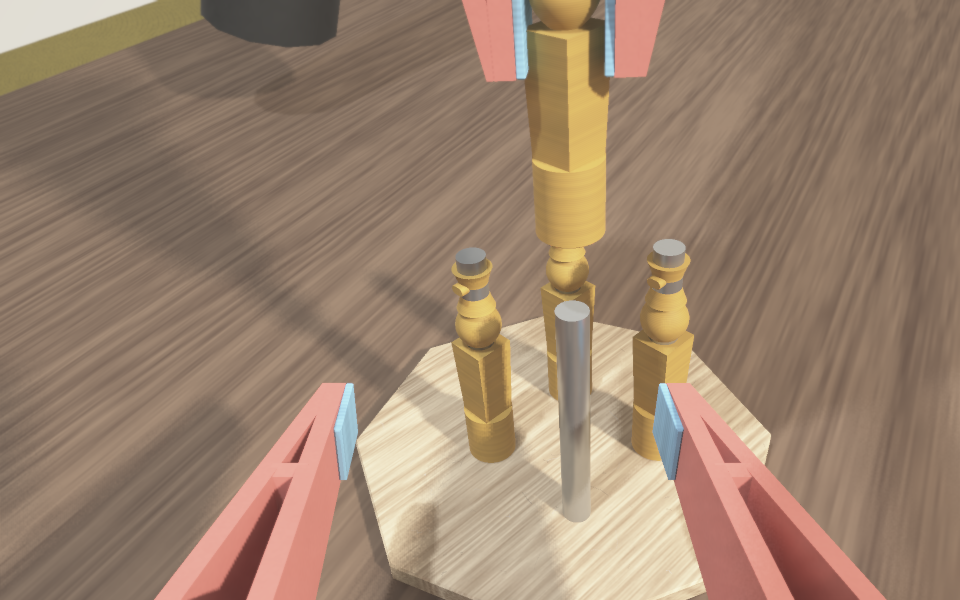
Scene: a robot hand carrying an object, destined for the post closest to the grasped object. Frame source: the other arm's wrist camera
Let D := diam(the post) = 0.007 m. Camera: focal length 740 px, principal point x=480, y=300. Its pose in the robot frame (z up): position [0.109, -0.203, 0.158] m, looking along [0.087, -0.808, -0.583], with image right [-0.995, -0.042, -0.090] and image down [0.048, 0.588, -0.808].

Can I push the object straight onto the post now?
Yes. It's lined up and straight, so guide it straight on.

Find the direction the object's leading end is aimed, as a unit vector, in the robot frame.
[0.00, 0.00, -1.00]

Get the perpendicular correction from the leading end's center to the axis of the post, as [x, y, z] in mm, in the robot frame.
[0.0, 0.0, 0.0]

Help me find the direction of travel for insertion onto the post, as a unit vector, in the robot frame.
[0.00, 0.00, -1.00]
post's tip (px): x=572, y=310
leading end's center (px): x=570, y=231
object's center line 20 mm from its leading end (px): x=568, y=129
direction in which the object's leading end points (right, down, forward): [0.09, 0.81, 0.58]
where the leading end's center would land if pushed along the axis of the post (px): x=572, y=310
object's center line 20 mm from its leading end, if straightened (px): x=568, y=129
